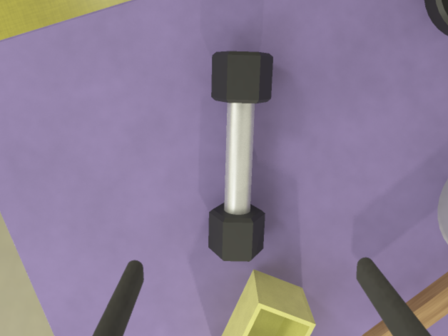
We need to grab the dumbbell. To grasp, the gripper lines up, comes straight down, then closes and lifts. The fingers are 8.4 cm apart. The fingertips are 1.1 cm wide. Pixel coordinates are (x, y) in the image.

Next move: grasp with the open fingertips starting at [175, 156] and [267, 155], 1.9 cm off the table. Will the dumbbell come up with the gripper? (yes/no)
yes
